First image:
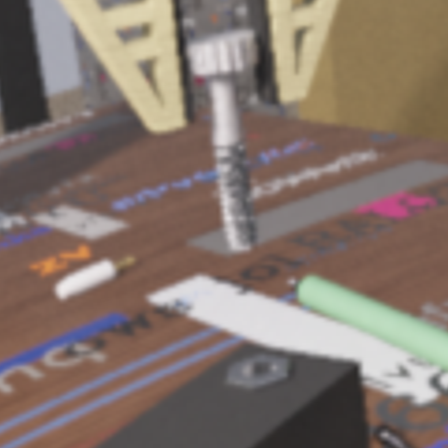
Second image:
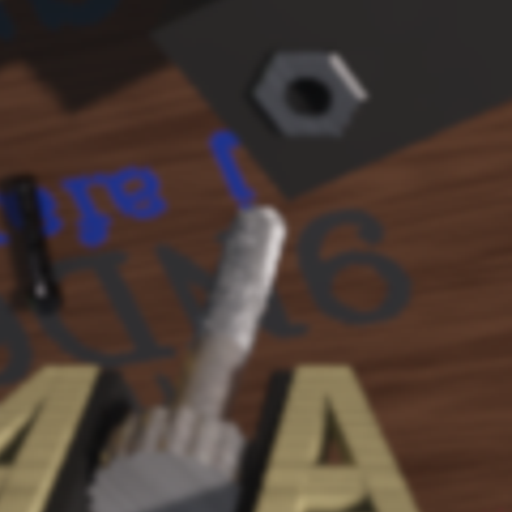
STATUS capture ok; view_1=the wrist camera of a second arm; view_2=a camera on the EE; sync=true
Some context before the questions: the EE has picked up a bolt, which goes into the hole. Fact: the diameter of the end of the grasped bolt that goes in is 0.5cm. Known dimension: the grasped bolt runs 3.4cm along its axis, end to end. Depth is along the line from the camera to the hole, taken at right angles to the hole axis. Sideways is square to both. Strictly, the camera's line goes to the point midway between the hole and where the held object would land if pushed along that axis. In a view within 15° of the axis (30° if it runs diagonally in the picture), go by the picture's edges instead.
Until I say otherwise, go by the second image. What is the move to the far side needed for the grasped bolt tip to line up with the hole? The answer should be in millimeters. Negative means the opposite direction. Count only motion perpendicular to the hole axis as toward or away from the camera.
-0.4

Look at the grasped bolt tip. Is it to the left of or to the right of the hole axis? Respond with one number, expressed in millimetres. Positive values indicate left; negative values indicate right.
0.9

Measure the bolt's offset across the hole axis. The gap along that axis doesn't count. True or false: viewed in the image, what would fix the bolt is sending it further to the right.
True

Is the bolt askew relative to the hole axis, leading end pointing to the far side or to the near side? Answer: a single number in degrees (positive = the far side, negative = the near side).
0
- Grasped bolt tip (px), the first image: [244, 244]
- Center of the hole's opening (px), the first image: [258, 368]
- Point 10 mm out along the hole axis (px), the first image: [249, 314]
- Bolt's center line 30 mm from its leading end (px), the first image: [218, 61]
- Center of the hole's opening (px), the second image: [308, 97]
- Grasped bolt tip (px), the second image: [258, 226]
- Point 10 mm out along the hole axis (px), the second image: [291, 152]
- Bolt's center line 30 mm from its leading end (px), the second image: [181, 470]
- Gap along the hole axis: 21.9 mm
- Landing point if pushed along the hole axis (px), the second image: [298, 98]
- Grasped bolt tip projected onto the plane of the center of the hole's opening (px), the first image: [263, 367]

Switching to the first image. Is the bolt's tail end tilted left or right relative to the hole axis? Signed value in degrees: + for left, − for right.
0
